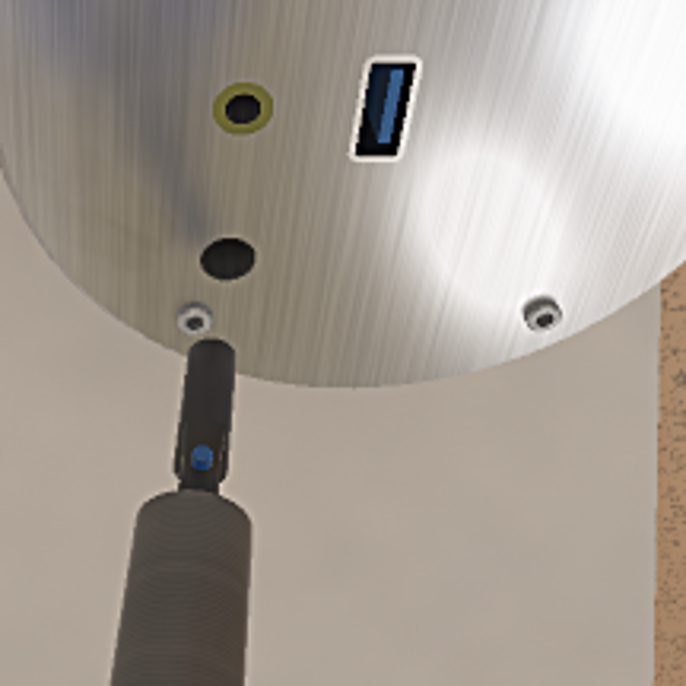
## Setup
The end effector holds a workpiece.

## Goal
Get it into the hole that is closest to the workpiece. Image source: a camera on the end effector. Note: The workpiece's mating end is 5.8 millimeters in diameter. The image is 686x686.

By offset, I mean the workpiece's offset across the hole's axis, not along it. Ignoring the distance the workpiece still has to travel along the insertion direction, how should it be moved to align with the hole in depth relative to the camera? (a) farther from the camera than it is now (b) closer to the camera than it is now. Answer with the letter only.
b
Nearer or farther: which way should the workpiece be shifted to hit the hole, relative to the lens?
Nearer
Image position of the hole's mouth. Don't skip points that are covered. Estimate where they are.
[228, 259]
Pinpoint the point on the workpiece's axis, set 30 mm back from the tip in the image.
[188, 577]
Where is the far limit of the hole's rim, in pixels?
[230, 279]
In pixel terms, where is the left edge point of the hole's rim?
[201, 263]
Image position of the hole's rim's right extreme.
[254, 255]
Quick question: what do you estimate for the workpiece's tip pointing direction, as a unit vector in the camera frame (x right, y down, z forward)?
[0.08, -0.61, 0.79]
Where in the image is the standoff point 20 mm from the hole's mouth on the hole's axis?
[246, 376]
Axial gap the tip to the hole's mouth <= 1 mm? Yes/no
No
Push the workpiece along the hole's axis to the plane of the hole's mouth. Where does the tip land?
[204, 289]
